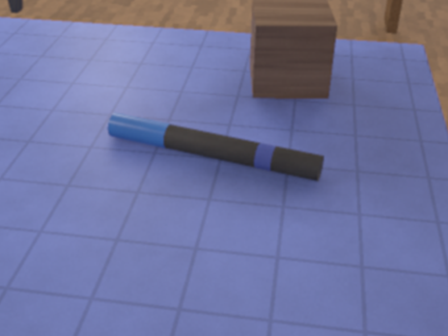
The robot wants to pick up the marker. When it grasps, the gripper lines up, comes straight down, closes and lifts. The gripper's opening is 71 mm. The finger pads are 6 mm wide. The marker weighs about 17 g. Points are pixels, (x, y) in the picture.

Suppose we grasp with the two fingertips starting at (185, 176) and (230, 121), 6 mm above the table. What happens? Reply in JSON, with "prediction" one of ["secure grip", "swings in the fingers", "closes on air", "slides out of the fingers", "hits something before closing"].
{"prediction": "secure grip"}
